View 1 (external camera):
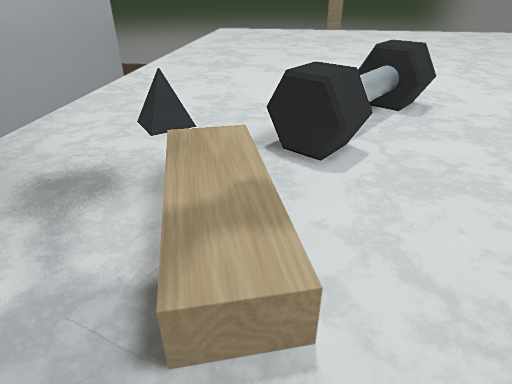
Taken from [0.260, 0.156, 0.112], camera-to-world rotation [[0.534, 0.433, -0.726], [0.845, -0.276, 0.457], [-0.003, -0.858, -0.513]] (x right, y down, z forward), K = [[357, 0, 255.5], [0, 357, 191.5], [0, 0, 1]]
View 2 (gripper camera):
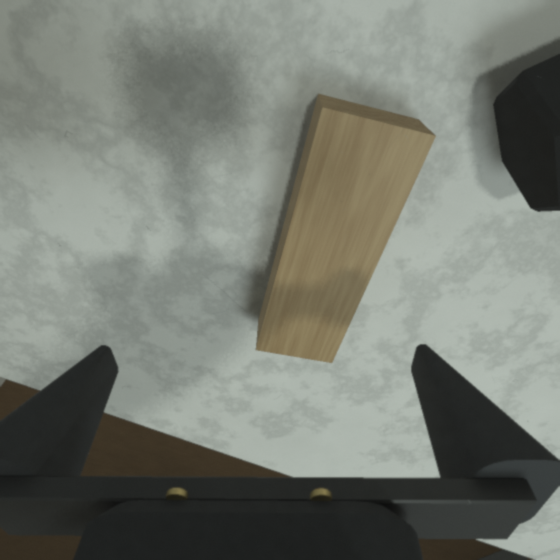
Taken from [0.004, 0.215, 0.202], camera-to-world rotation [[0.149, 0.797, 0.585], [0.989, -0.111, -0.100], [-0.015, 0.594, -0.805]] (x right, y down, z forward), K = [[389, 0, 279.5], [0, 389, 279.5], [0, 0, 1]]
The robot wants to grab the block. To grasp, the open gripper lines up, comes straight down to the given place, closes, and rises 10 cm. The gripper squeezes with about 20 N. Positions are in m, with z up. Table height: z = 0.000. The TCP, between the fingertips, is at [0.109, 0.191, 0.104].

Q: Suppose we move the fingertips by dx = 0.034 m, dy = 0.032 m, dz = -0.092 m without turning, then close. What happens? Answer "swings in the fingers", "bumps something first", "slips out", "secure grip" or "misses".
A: secure grip

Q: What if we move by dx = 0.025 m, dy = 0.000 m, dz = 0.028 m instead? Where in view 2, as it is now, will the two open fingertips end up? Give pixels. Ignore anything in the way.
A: [115, 468] and [431, 470]

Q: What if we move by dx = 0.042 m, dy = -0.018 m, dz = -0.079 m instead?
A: [161, 308] and [343, 307]

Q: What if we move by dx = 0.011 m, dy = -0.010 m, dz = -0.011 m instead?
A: [112, 358] and [379, 357]

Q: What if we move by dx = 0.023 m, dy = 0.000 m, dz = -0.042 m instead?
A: [164, 325] and [388, 324]

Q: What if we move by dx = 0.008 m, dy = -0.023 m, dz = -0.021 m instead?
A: [87, 339] and [343, 337]
